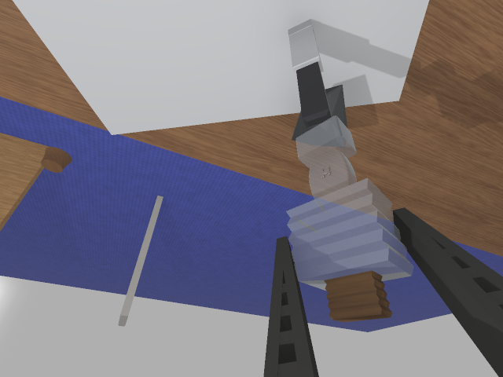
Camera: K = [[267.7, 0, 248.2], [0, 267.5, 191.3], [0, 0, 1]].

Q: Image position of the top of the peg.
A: (317, 121)
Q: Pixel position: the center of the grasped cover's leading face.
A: (322, 135)
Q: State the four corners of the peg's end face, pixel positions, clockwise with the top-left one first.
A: (307, 121), (326, 115), (328, 120), (309, 127)
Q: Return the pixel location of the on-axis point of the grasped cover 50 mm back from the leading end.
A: (342, 229)
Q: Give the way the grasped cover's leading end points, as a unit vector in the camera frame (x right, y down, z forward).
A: [0.00, -0.84, 0.55]
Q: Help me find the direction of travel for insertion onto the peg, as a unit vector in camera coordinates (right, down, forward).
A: [0.04, -0.79, 0.61]
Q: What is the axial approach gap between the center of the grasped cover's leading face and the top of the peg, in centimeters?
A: 1.00 cm
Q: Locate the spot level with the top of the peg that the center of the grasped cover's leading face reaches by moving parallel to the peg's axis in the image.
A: (320, 122)
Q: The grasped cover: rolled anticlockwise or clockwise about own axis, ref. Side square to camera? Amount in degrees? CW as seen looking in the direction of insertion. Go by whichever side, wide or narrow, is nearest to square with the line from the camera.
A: Anticlockwise, 22°
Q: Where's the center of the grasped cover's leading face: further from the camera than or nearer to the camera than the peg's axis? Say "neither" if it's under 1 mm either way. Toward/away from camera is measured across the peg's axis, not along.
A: Further
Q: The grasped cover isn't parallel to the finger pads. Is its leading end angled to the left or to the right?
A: Right
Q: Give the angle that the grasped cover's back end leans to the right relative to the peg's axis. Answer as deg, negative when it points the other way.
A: 1
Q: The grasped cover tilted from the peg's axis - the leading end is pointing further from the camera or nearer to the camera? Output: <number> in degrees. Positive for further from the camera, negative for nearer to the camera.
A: -5
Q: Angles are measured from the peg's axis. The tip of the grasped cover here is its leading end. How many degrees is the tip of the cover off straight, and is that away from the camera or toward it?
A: 5°, toward the camera
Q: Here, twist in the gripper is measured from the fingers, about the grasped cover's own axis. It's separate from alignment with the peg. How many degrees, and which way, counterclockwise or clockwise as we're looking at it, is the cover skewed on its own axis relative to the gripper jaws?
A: 28 degrees counterclockwise
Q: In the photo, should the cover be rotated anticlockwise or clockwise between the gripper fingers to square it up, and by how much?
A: It should be rotated 28° clockwise between the fingers.
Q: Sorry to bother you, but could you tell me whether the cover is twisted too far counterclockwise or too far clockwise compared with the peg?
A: Counterclockwise
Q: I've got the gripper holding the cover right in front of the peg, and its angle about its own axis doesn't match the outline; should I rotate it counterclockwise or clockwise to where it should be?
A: Rotate it 17° clockwise.
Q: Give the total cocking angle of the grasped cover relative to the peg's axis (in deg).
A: 5°
